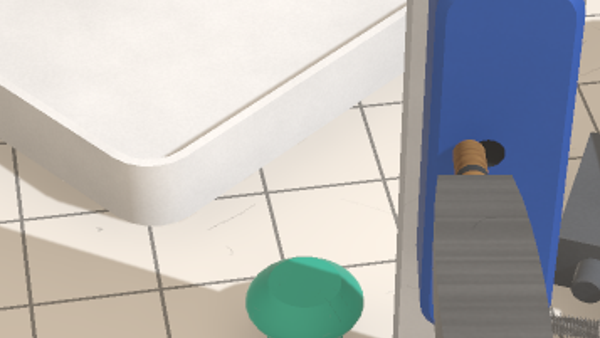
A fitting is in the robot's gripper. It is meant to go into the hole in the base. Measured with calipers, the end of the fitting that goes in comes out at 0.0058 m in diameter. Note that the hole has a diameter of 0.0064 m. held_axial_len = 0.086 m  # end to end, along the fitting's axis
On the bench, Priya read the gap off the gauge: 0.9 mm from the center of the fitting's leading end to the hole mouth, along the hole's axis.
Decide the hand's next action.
Tilt the fitting's back end 8° away from the camera, pivoting on its tip. Shift the fitting 0.33 cm right and 0.14 cm away from the camera. Then push it straight in.
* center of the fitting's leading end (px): (468, 152)
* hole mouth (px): (487, 153)
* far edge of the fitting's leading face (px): (470, 166)
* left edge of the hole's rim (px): (469, 155)
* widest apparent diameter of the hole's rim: 36 px
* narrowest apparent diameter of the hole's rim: 27 px
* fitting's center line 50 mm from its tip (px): (491, 321)
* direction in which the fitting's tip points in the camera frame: [-0.10, -0.58, 0.81]
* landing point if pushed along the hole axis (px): (468, 149)
